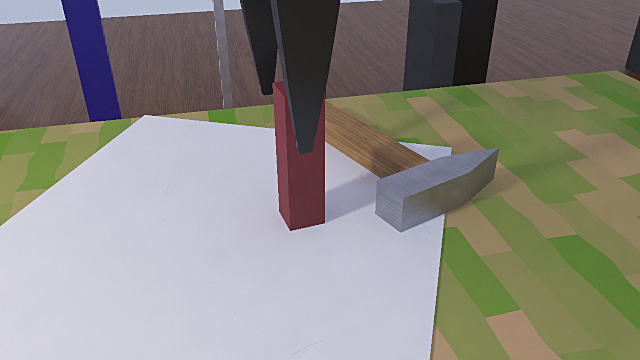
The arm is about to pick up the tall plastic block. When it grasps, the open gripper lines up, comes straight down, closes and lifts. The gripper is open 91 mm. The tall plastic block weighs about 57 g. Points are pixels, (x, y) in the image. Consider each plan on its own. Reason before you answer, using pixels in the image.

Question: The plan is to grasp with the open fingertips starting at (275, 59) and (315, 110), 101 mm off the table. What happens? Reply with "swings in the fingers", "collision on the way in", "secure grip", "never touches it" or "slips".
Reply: Way in: clear.
Between the pads: nothing. They close 3 mm short of it.
Answer: never touches it

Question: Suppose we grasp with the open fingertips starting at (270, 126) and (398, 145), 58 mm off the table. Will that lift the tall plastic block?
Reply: Way in: clear.
The fingers overlap it by 40 mm from their tips.
They only catch its edge, so the first finger pushes it aside.
Answer: No

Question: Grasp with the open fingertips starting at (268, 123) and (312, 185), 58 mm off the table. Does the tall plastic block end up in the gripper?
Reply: Way in: clear.
The fingers overlap it by 40 mm from their tips.
Width at the pads: 28 mm
Once gripped, the pads press on it head-on.
Weight: about 57 g
Center of mass: (300, 156), 12 mm horizontally from the middle of where it's gripped
The pads can hold that.
Answer: Yes
